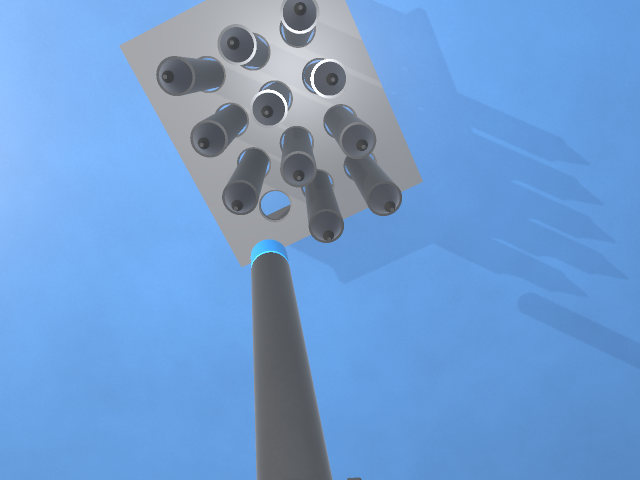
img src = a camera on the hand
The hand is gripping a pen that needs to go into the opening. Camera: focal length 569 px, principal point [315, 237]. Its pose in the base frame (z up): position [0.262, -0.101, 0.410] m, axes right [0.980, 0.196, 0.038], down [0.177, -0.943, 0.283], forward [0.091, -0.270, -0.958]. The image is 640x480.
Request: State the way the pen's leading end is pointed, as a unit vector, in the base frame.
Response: [-0.08, 0.02, -1.00]

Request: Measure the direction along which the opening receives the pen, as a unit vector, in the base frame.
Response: [0.00, 0.00, -1.00]

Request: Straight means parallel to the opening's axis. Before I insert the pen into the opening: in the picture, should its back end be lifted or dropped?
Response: Lifted

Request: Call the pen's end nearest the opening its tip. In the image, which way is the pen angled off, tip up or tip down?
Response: Tip up

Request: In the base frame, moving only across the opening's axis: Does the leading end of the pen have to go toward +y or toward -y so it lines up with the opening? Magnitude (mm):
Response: 0.6 mm -y

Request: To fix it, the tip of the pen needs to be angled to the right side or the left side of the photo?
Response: It needs to be angled to the right side.

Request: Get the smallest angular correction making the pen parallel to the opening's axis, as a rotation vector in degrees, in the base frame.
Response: [-1, -5, 0]

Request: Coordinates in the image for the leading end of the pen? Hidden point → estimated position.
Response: [268, 255]

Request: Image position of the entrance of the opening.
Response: [275, 206]

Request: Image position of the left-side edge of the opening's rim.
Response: [260, 206]

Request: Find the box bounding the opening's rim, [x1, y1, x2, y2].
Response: [260, 191, 290, 220]

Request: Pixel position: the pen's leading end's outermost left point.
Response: [254, 255]

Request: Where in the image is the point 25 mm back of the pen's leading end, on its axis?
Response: [273, 295]

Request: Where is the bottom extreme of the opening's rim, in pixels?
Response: [275, 220]

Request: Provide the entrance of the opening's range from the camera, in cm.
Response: 20.2 cm

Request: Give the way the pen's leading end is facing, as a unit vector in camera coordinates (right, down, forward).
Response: [-0.12, -0.32, 0.94]

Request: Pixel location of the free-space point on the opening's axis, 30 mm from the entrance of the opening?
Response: [272, 228]

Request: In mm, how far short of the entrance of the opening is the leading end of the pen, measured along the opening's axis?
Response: Hard to tell when looking along the axis: probably 39 to 60 mm. A side view would settle it.

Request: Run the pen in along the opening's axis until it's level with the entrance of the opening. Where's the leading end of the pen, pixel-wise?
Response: [275, 204]
